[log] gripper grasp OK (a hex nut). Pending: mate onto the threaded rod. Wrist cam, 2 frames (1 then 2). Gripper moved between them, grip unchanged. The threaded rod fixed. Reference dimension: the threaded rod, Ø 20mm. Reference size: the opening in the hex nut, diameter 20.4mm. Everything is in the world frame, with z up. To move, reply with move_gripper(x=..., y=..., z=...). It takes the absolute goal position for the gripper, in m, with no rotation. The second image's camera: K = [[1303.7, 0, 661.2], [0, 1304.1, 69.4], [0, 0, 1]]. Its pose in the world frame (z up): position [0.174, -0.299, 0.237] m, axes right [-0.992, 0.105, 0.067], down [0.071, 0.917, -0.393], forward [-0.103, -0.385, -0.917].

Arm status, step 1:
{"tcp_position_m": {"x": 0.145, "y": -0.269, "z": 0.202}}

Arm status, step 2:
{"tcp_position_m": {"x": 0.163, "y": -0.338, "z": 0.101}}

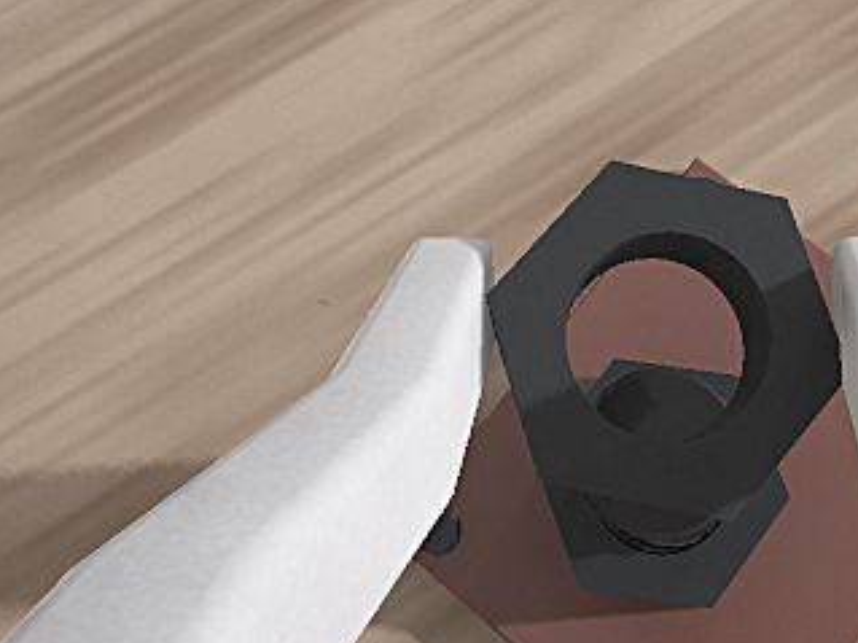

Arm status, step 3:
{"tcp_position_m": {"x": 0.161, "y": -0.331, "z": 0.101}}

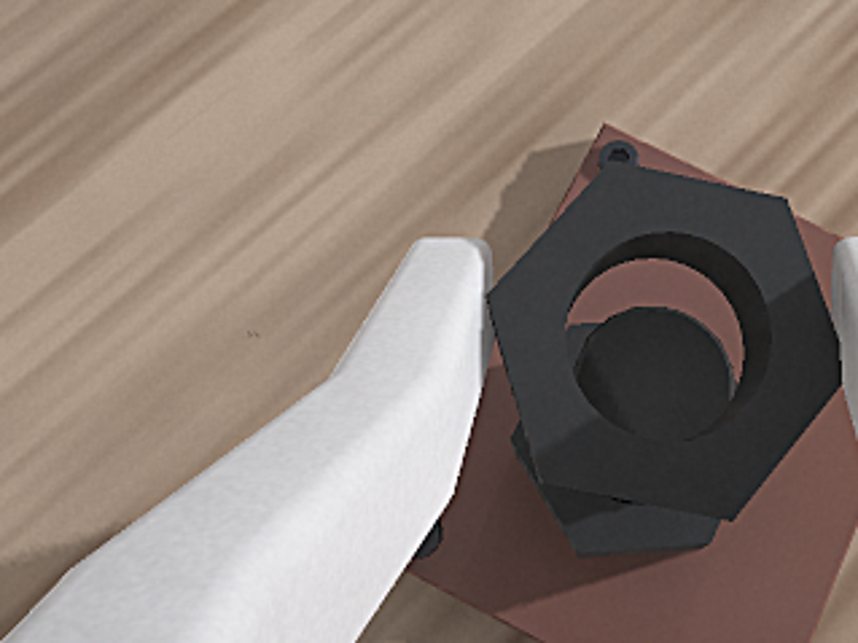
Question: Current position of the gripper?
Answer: {"x": 0.161, "y": -0.331, "z": 0.101}
